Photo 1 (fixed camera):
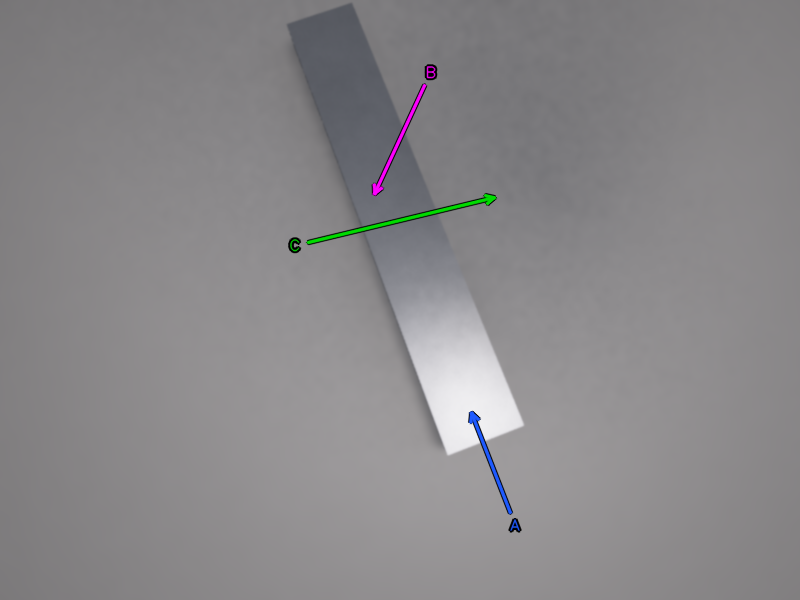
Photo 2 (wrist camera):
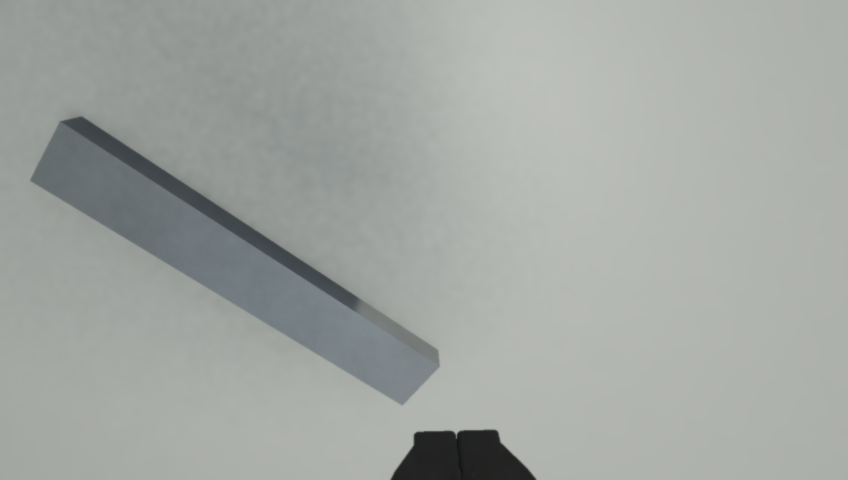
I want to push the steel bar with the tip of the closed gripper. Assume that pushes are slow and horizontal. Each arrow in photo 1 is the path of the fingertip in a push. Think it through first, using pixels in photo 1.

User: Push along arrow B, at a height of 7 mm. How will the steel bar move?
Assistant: Center of mass: (395, 214)
Path: (424, 85) to (374, 193)
Looking along the push, its line passes 13 mm right of the center of mass.
Pushing on the right turns it counterclockwise.
Answer: It slides, and turns counterclockwise by about 20° (seen from above).
